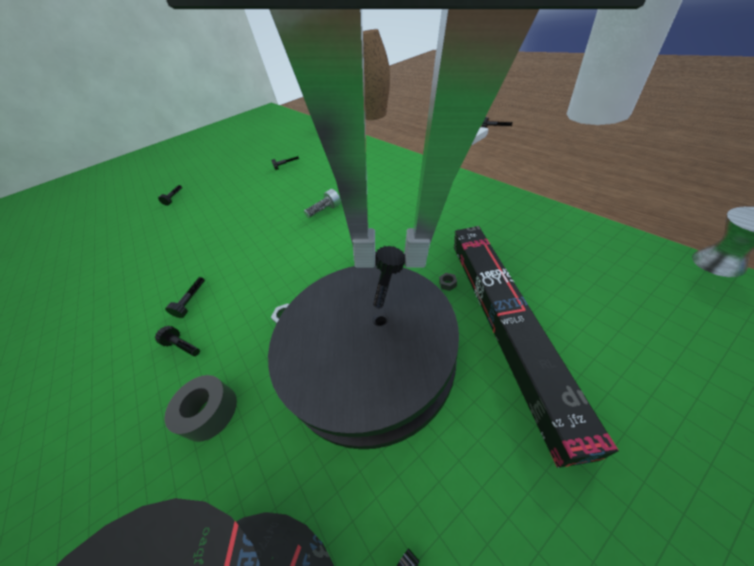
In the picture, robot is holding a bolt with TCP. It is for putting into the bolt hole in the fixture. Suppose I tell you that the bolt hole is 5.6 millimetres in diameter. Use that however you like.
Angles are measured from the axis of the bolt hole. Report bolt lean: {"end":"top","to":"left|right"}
{"end":"top","to":"right"}

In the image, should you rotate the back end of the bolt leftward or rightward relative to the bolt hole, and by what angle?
Leftward, 18°

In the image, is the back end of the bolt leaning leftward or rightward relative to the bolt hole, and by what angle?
Rightward, 18°

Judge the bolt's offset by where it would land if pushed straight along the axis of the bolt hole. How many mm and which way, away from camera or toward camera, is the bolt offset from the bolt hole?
4.1 mm away from the camera.
